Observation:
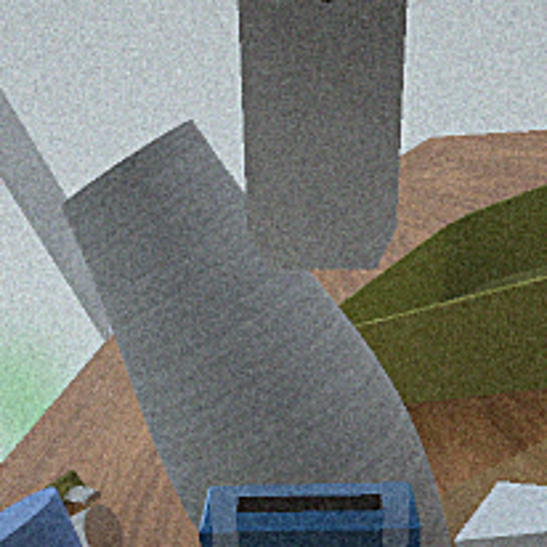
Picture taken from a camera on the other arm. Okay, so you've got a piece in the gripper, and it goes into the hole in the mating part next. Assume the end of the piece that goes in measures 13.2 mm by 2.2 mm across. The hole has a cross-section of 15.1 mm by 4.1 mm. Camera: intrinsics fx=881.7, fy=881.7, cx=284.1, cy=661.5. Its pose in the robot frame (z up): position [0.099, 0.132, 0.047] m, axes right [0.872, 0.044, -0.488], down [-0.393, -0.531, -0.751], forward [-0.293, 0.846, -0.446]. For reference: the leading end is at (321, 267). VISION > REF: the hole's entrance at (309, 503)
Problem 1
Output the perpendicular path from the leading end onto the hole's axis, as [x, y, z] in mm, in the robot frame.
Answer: [-1.2, -2.4, 0.5]
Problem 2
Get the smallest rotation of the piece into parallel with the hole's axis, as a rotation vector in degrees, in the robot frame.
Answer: [0, 0, 0]
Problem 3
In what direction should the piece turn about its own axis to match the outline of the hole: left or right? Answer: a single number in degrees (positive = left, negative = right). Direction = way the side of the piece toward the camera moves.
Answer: -2
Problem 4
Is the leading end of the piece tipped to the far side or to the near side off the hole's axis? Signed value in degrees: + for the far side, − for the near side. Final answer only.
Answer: 0
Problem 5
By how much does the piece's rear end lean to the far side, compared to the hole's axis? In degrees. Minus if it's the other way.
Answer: 0
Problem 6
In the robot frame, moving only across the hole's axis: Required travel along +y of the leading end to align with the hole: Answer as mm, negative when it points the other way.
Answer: -2
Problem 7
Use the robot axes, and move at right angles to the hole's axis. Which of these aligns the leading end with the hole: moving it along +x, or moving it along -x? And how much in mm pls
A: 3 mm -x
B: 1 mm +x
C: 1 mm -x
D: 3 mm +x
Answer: C
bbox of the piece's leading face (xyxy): [267, 265, 375, 270]
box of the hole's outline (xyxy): [235, 494, 383, 513]
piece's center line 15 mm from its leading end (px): (322, 71)
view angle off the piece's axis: 79 degrees
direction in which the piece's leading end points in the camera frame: [0.02, 0.82, 0.57]
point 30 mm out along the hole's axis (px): (305, 175)
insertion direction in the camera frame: [0.03, 0.83, 0.56]
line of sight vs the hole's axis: 66 degrees
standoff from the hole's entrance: 22 mm
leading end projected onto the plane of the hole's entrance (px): (322, 494)
